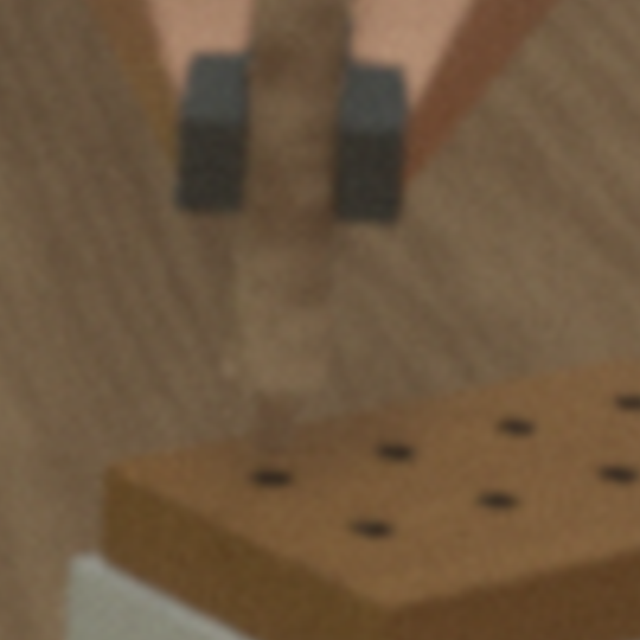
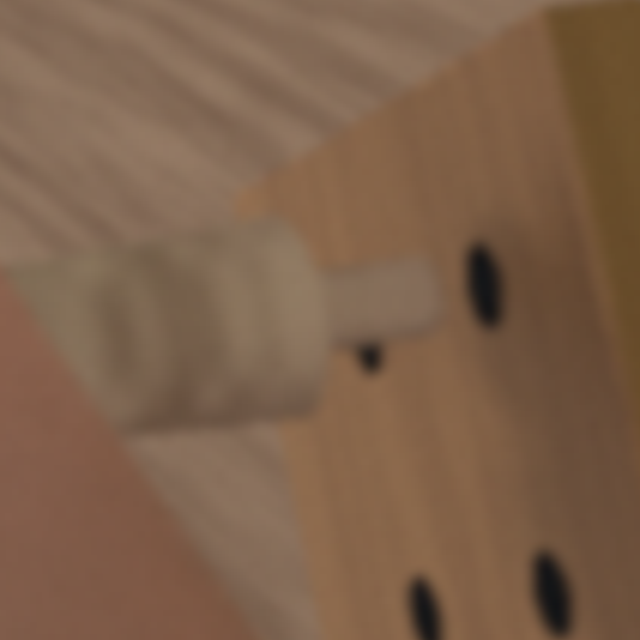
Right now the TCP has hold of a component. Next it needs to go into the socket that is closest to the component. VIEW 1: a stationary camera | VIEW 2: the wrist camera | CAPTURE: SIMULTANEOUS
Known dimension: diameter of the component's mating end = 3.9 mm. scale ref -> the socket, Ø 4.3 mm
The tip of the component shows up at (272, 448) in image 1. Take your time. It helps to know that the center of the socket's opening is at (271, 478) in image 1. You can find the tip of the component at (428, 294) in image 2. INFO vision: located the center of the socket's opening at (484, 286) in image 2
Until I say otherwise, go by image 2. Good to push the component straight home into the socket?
Yes. It's lined up and straight, so push it straight in.
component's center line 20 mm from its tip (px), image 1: (285, 242)
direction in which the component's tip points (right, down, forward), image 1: [-0.07, 0.96, 0.27]
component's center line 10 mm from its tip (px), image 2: (231, 325)
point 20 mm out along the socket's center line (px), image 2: (88, 347)
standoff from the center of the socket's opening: 2.9 mm
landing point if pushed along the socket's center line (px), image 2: (484, 286)
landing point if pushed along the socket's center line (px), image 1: (271, 478)
